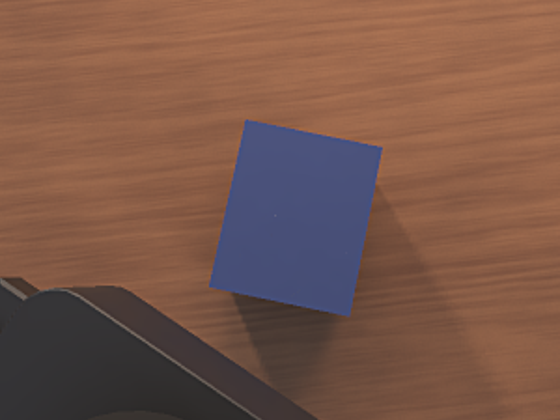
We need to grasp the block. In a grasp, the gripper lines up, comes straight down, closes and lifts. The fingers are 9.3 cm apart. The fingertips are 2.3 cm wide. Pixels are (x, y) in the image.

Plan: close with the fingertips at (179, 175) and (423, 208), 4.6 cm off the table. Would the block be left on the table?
No
